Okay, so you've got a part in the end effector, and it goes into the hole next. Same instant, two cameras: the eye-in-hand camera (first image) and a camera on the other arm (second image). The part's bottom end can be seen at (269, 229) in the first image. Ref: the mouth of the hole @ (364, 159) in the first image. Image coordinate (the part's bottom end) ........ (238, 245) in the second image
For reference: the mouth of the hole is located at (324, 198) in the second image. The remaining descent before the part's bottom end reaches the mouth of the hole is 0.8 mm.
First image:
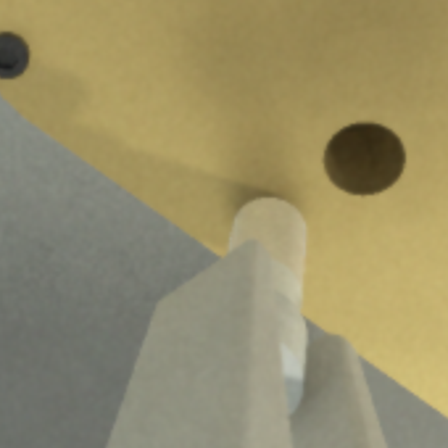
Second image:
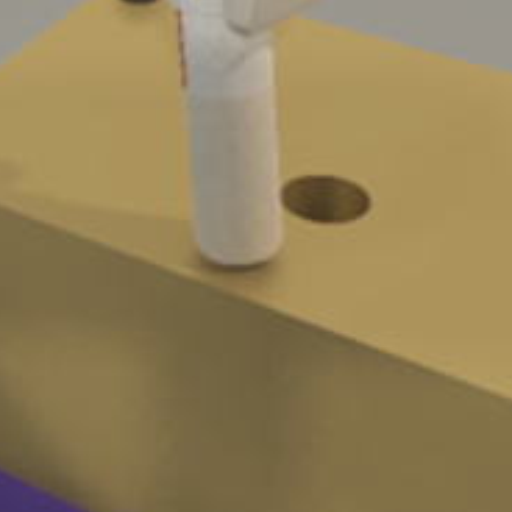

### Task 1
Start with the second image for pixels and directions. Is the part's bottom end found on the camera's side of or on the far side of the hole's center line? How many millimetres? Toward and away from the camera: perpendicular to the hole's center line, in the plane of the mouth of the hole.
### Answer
Camera's side, 12 mm
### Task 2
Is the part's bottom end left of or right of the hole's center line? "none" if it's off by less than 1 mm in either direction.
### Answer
Left
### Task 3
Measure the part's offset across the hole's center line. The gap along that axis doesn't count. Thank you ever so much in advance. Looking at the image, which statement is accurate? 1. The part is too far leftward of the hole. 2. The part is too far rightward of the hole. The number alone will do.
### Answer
1
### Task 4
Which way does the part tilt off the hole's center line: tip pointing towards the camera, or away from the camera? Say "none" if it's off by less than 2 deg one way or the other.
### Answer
Towards
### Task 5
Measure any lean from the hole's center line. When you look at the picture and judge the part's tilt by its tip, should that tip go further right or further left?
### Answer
The tip should go further left.
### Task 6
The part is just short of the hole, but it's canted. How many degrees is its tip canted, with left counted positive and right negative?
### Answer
-6°
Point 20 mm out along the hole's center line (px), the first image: (378, 240)
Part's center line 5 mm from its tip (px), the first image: (267, 245)
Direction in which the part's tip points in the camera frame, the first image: [0.12, -0.27, 0.95]
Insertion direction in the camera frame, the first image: [0.03, -0.39, 0.92]
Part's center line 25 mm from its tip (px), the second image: (224, 38)
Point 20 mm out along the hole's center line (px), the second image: (337, 46)
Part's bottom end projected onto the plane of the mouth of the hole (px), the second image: (238, 251)
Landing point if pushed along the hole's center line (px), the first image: (269, 226)
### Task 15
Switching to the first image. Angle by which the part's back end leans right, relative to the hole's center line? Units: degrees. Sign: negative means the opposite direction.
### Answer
-4
